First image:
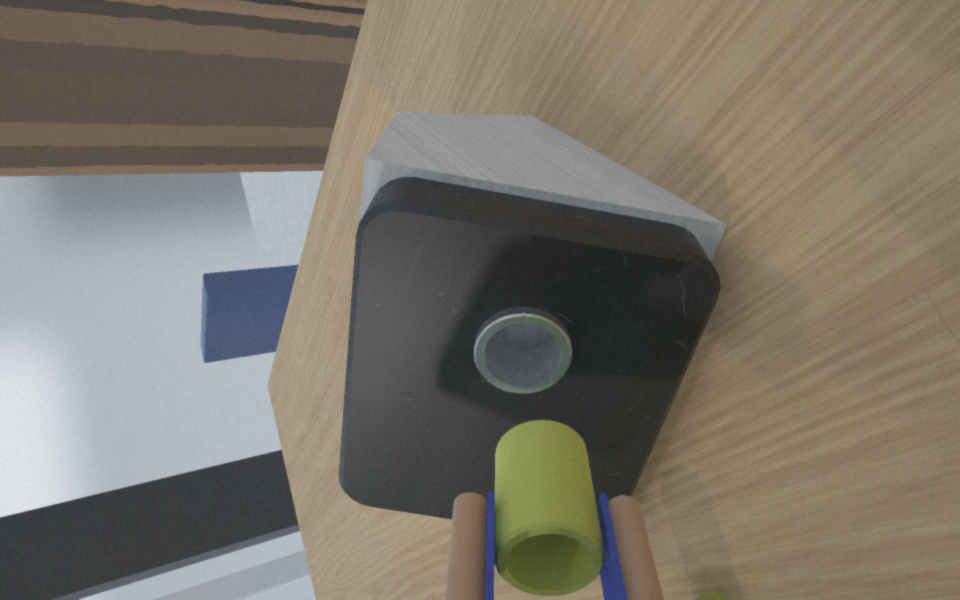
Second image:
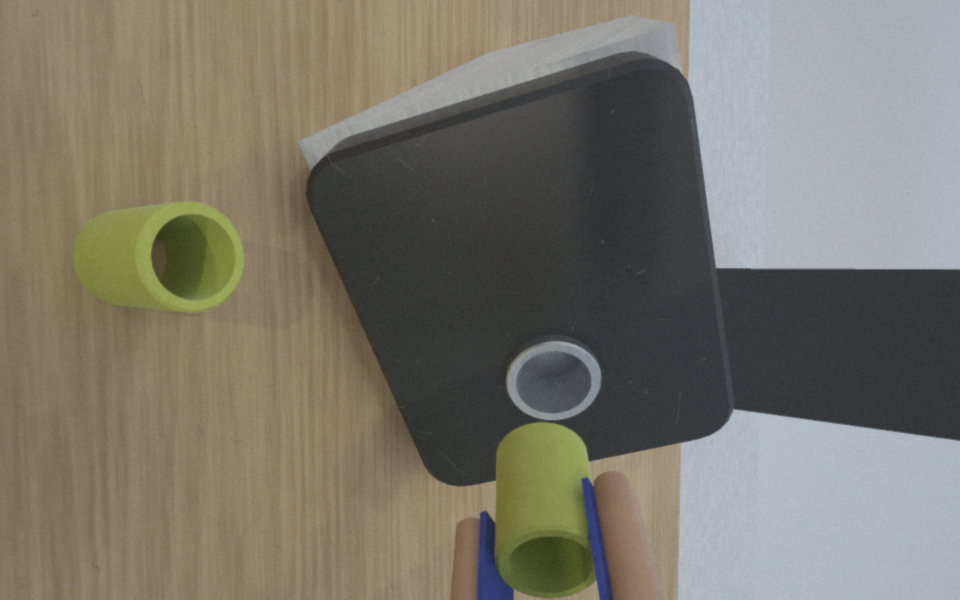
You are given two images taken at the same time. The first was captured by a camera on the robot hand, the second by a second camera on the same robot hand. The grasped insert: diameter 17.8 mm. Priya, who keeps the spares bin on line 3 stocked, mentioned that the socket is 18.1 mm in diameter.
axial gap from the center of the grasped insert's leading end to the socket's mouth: 27.9 mm
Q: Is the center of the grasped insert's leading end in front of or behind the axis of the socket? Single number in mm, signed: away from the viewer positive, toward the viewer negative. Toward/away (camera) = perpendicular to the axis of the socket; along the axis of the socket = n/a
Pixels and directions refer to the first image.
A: 4.0
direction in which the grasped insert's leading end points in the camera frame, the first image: [0.03, -0.48, 0.87]
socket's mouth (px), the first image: (522, 356)
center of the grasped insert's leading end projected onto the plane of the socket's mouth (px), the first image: (536, 369)
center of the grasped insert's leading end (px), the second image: (541, 457)
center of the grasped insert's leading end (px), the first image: (541, 455)
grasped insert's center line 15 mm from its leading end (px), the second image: (546, 518)
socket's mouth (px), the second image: (553, 383)
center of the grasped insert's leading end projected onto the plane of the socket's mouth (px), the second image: (534, 376)
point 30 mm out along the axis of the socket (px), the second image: (565, 472)
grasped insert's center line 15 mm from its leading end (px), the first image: (545, 516)
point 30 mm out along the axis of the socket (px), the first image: (524, 448)
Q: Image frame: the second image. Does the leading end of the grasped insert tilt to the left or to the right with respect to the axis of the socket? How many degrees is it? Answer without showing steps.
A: 0 degrees
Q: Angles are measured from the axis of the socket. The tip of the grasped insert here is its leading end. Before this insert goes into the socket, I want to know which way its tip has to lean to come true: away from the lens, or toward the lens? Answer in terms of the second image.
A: Away from the lens
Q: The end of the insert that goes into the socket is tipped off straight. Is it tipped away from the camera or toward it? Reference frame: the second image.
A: toward
